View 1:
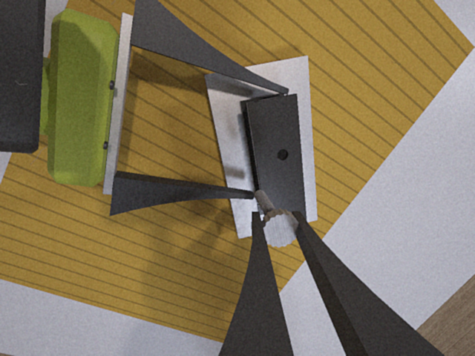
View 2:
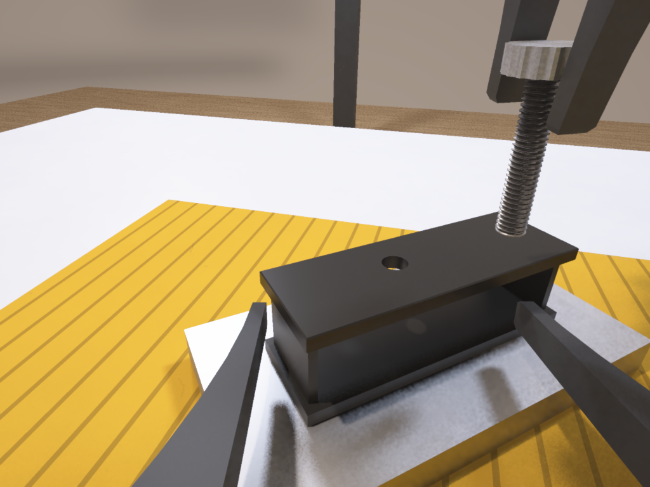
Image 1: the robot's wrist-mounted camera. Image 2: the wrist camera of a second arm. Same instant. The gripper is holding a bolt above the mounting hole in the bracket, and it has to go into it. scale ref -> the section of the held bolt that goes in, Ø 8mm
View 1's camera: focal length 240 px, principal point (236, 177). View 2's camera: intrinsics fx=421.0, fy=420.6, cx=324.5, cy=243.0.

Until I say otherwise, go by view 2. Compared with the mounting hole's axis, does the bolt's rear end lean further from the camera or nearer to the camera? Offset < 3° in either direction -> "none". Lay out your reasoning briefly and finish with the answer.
If it were straight, the bolt would be seen about 65° from end-on
It's seen about 64° from end-on
Its rear end leans 65 - 64 = 1° nearer to the camera, so its tip points further from the camera
So: none
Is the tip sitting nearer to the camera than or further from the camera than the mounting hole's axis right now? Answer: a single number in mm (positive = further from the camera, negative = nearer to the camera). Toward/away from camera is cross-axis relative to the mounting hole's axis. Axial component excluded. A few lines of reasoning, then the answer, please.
View 2: tip at (510, 230), mounting hole at (394, 262)
View 1: tip at (259, 195), mounting hole at (282, 154)
Let g be the gap along the axis, d the offset away from view 2's camera, and s the offset to the right in view 2
s ≈ 30.6 mm
In view 2 it looks 12.1 mm out along the axis: 0.86 g + 0.51 d - 0.07 s = 12.1
In view 1 it looks 5.7 mm out along the axis: 0.41 g + 0.91 d + 0.05 s = 5.7
Solving: g = 18.9 mm, d = -3.9 mm
So: -3.9
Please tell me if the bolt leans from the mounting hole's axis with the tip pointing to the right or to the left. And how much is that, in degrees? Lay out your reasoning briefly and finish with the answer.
Tip at (510, 230)
30 mm back along its center line: (535, 119)
If it were straight, that would be at (538, 118)
The difference has a component of 3.3 px to the left
At about 4.58 px/mm, that's 3.3 / 4.58 = 0.7 mm
Its rear end leans asin(0.7 / 30) = 1° that way, so its tip points to the right
So: 1° right
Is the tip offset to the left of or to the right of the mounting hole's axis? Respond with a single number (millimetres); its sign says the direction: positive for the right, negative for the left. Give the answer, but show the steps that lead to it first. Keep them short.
Tip at (510, 230), mounting hole at (394, 262)
Gap along the axis ≈ 18.9 mm
Pushed straight in, it lands at (495, 287)
Its miss has a component of 103.4 px to the right
Scale that way ≈ 3.38 px/mm
Offset = 103.4 / 3.38 = 30.6 mm
So: 30.6
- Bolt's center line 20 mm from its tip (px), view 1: (267, 208)
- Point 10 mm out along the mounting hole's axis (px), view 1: (287, 158)
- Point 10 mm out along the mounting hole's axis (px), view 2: (397, 235)
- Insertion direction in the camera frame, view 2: [-0.01, 0.87, 0.49]
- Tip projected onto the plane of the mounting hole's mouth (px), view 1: (253, 184)
